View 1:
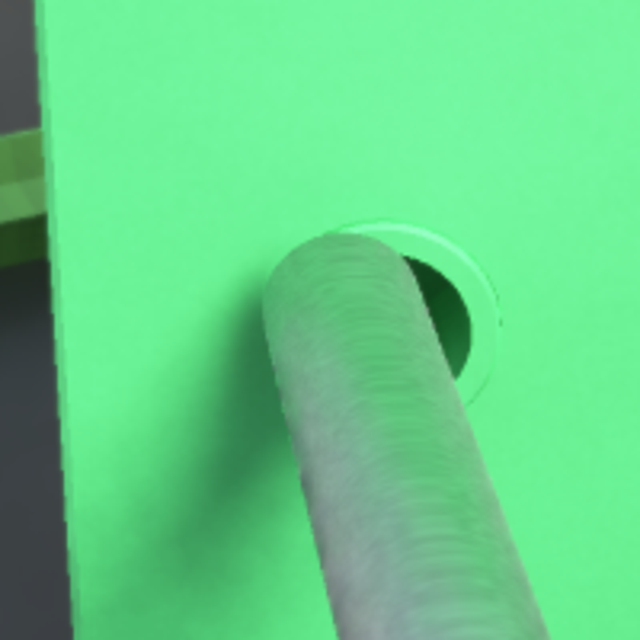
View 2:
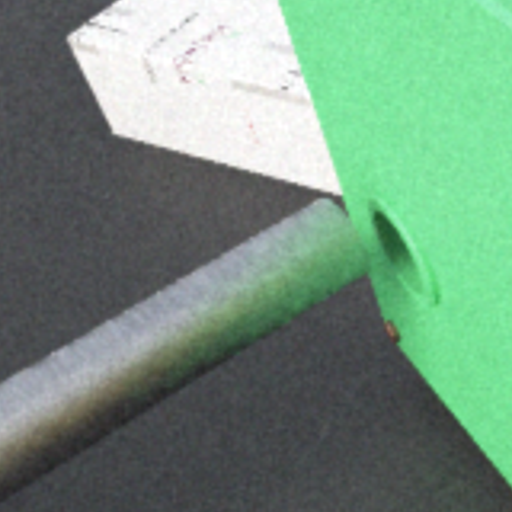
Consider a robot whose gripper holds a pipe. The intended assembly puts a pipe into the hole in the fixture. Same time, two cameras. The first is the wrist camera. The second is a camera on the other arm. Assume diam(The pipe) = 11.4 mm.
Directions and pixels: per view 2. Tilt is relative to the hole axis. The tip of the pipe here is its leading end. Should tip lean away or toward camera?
toward
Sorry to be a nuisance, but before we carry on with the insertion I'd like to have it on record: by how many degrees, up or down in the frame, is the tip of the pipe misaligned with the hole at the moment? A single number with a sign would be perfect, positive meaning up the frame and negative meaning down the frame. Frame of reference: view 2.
+5°
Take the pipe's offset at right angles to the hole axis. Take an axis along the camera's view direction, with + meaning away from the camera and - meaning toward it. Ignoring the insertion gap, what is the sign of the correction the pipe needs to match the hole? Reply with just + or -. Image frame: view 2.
+
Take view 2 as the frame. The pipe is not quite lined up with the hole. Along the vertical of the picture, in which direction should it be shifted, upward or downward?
Downward
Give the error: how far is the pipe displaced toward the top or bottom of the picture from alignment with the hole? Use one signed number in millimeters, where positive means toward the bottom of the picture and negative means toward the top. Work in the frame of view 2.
-5 mm
